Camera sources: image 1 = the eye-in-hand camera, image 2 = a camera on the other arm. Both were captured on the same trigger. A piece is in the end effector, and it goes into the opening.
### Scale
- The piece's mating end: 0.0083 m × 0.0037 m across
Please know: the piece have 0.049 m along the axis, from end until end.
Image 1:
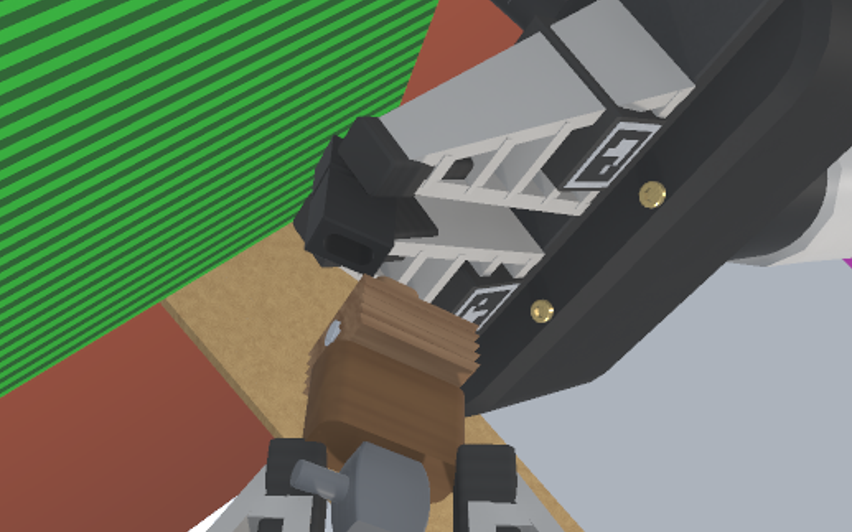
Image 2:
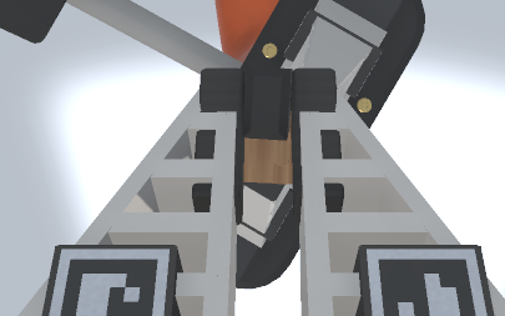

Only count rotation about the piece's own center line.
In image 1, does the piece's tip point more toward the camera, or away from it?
away

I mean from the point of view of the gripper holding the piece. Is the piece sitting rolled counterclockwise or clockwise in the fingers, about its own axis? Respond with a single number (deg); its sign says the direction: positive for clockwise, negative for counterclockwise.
28

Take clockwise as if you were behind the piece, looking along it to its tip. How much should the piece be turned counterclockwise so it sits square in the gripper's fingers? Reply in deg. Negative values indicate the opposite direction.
28
